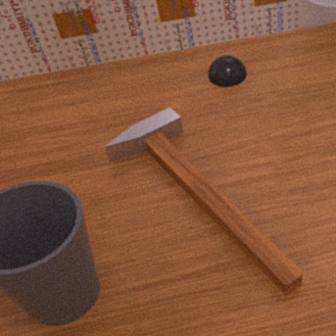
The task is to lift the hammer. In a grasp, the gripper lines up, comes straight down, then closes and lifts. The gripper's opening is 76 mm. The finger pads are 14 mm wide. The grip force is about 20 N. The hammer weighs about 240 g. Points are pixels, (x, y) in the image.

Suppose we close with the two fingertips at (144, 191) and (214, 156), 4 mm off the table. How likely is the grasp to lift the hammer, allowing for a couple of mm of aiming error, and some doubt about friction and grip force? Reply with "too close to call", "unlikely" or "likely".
likely
